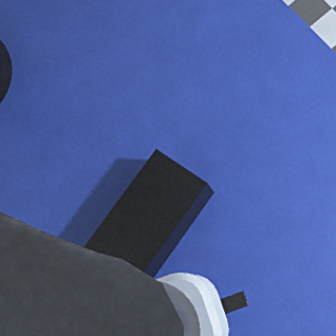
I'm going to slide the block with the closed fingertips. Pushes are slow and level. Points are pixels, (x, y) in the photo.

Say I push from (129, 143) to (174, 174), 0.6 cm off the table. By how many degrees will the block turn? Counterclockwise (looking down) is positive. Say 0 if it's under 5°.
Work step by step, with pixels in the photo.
In the photo, it goes mostly right.
The center of mass is at (150, 221). Projected to the push's height, it's at (154, 223).
The push's line passes above the center of mass.
Pushing right, above the center of mass, turns it clockwise.
Answer: -21
